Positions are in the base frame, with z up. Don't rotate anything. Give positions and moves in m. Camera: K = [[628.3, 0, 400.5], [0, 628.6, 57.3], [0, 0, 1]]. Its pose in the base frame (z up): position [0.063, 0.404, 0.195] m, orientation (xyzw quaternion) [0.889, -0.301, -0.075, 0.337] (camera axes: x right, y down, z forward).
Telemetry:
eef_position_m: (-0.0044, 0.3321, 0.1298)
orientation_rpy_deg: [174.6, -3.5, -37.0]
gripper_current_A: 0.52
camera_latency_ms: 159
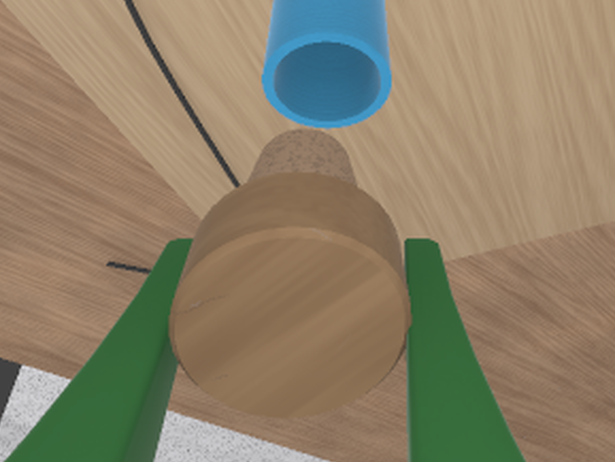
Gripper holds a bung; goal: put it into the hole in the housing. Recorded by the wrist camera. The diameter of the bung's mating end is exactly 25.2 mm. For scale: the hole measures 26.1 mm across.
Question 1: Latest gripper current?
0.52 A
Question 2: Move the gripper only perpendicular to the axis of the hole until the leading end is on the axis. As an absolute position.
(0.0009, 0.3313, 0.1298)
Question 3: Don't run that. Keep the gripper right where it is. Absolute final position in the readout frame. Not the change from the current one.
(-0.0044, 0.3321, 0.1298)
